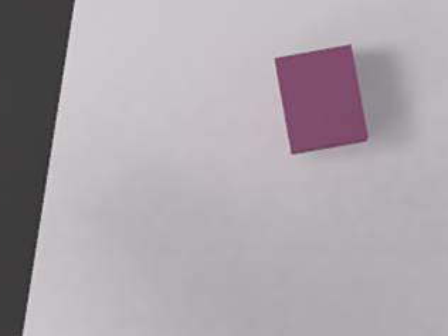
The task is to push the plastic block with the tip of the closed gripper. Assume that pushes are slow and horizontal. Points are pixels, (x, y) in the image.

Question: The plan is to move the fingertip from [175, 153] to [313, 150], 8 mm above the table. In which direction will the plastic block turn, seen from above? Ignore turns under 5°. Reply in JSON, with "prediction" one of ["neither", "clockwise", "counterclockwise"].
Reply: {"prediction": "counterclockwise"}
